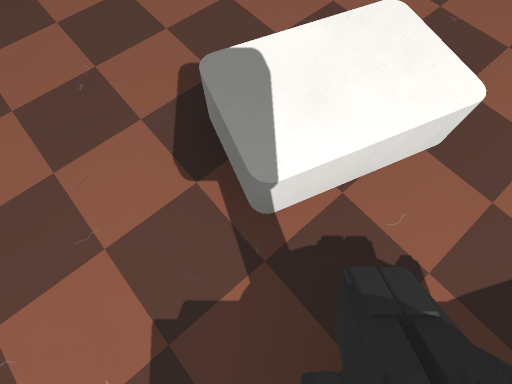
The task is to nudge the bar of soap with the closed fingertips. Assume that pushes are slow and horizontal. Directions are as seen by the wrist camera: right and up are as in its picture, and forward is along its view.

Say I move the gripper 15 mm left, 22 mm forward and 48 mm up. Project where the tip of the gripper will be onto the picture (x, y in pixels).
[305, 145]

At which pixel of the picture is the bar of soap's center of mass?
[331, 101]

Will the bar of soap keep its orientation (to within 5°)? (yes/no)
no
